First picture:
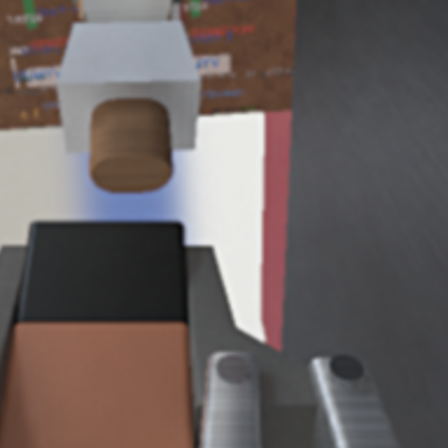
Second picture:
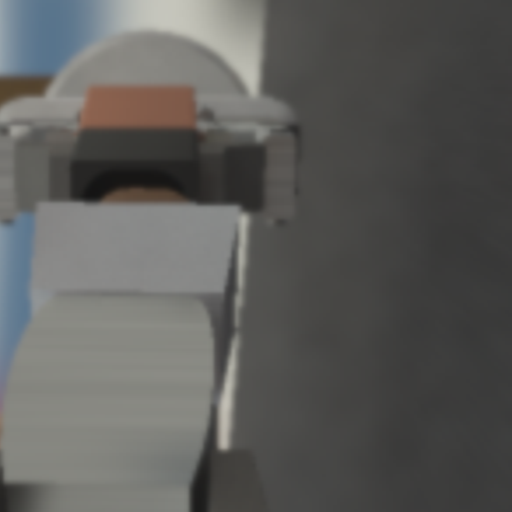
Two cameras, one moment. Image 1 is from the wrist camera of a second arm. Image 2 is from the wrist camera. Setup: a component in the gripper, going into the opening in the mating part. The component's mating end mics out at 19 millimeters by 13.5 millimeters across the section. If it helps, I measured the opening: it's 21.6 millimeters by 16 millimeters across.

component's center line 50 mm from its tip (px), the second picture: (124, 377)
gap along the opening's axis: 28.0 mm

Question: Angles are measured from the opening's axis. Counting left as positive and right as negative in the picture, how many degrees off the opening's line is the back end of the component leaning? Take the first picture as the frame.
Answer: 2°

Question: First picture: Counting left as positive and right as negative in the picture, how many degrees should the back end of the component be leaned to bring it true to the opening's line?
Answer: -2°

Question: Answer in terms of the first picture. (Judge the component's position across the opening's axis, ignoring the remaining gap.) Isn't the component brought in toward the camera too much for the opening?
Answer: No

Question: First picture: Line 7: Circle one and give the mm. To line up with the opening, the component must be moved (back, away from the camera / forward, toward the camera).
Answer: Forward, toward the camera, 10.0 mm
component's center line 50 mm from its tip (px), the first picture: (128, 35)
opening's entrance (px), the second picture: (135, 207)
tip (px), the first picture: (131, 175)

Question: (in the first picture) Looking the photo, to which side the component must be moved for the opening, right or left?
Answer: Left

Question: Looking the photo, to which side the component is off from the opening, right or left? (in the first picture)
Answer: Right
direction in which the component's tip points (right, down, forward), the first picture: [0.04, 0.74, -0.67]
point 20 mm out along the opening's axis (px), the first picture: (113, 172)
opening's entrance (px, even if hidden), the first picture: (109, 255)
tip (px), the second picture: (146, 221)
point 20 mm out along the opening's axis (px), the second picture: (131, 250)

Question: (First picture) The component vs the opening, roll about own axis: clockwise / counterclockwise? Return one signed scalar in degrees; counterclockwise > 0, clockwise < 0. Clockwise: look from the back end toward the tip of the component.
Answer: 0
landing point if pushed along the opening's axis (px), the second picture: (149, 162)
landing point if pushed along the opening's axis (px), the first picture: (128, 285)

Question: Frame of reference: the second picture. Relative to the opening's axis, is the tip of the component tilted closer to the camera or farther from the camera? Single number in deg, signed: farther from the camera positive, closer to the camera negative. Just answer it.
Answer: 0
